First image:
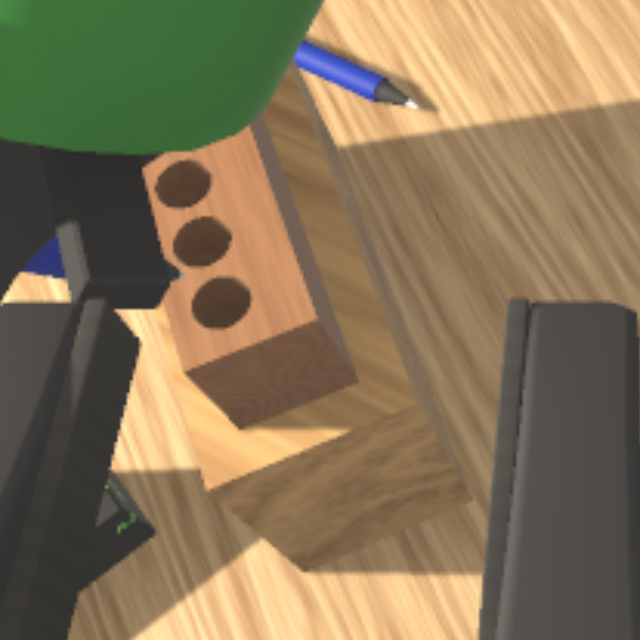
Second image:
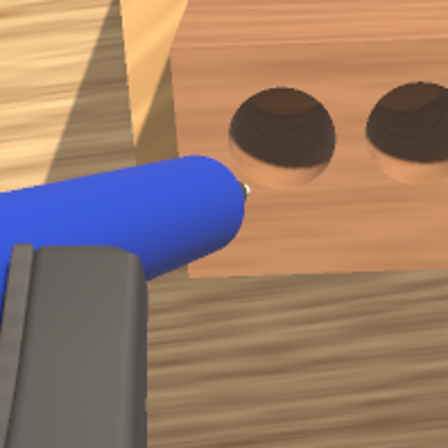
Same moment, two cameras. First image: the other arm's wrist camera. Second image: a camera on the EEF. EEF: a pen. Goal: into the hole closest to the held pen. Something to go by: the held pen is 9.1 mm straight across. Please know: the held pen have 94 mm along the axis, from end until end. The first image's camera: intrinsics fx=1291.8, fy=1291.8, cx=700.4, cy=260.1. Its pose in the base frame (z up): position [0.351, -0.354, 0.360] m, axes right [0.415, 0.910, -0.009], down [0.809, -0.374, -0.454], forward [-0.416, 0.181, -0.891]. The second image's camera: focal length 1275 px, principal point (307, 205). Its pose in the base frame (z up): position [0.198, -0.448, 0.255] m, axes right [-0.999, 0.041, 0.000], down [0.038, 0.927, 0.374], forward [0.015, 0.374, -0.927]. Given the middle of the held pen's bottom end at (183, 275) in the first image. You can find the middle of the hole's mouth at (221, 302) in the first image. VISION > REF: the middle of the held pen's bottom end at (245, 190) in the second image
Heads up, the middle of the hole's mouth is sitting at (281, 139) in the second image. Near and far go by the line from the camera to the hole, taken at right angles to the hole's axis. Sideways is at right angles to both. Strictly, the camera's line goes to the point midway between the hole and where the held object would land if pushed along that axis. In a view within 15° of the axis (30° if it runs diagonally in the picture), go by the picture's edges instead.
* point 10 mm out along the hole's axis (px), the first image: (204, 281)
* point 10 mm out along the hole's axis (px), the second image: (280, 168)
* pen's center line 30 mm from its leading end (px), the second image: (129, 226)
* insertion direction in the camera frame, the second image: [0.00, -0.37, 0.93]
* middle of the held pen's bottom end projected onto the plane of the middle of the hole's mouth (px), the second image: (253, 128)
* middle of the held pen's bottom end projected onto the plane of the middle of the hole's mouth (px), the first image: (218, 318)
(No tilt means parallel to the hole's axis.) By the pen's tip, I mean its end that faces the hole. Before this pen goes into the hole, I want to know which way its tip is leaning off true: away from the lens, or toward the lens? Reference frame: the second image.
Away from the lens
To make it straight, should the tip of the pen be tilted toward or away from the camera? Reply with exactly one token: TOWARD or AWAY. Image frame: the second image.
TOWARD
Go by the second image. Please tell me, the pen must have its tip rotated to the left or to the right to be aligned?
To the left.
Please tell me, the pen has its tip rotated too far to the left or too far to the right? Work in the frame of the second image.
Too far to the right.
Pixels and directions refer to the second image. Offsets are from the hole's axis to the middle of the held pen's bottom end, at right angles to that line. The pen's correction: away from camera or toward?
Away from the camera.
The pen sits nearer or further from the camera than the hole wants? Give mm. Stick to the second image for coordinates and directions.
Nearer, 1.0 mm.
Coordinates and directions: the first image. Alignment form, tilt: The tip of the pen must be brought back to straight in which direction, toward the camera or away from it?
The tip must be brought back 9° toward the camera.
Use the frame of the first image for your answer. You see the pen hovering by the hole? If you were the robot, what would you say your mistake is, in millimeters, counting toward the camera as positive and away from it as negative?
+2.7 mm
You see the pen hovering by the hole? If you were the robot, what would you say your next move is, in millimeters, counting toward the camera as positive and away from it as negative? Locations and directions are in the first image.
-2.7 mm
